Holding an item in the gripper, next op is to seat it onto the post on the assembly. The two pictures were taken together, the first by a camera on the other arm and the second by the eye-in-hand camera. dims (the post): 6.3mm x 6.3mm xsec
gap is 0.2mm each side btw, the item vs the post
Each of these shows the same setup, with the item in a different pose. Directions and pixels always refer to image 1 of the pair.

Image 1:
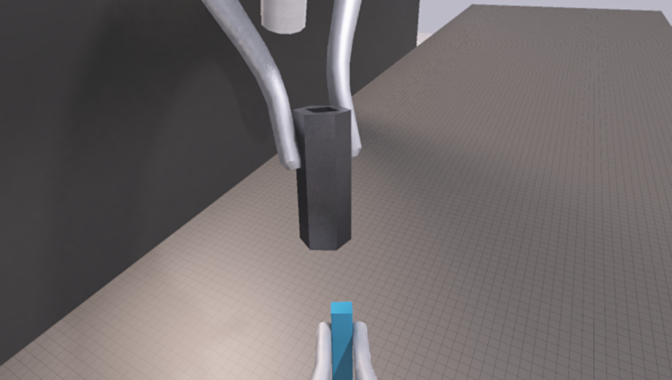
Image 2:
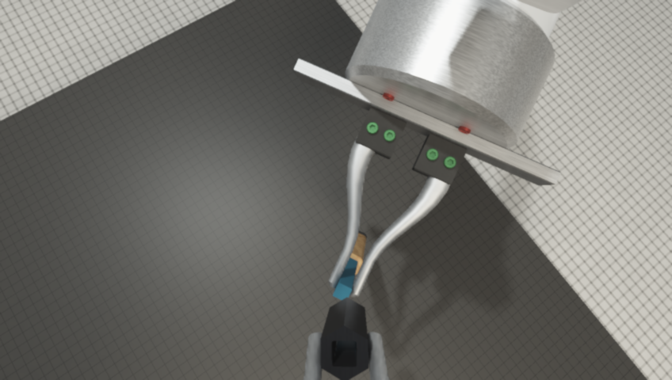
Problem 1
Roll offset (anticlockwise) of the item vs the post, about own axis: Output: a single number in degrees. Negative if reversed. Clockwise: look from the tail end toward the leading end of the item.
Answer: 26

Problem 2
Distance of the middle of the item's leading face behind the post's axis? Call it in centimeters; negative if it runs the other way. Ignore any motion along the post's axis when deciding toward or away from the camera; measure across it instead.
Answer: 0.07

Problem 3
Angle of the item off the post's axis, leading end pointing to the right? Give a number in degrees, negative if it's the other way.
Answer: 0

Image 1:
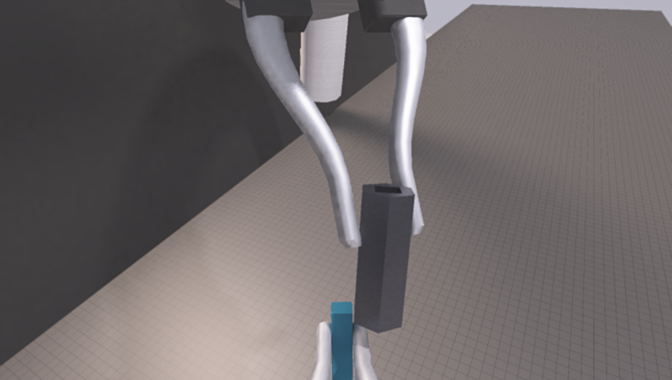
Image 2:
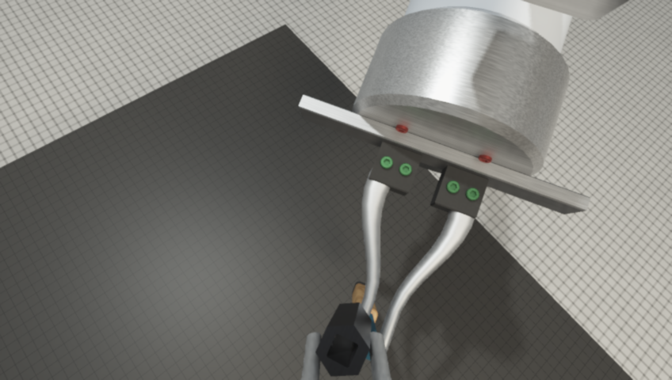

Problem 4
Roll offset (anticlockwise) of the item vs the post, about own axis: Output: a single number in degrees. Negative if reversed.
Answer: -4

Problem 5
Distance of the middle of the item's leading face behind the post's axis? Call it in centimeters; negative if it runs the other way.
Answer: -0.68

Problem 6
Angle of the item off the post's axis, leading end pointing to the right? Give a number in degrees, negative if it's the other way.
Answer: -3

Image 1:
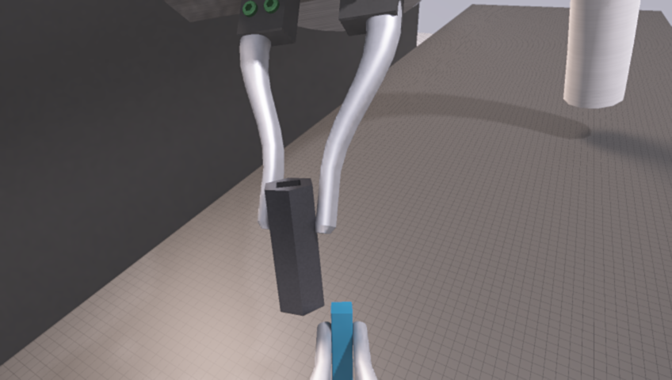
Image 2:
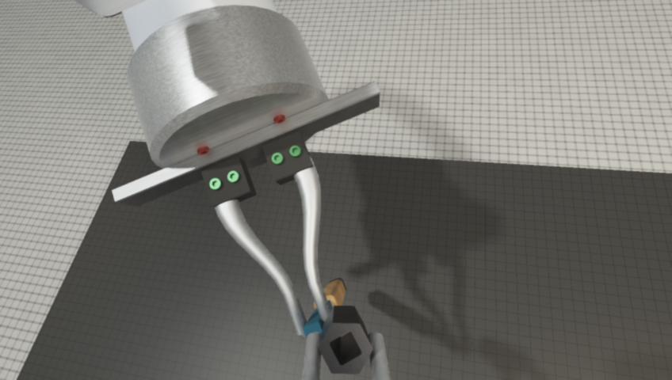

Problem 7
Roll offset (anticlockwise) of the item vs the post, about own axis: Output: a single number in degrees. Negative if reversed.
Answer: 7

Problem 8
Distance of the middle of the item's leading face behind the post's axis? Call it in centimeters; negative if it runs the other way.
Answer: 0.13

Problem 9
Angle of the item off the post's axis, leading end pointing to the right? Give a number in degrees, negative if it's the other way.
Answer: 4
